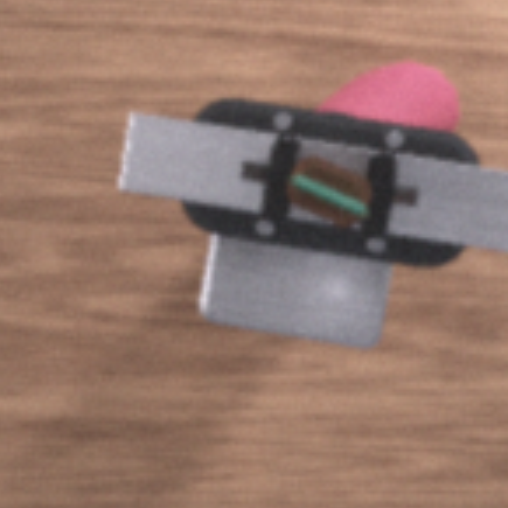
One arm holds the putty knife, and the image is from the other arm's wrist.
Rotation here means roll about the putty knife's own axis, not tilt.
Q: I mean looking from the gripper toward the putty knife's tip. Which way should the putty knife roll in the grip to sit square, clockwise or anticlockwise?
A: clockwise
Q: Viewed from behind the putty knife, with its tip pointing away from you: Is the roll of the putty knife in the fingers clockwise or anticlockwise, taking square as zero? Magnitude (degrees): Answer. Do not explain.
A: 15 degrees anticlockwise
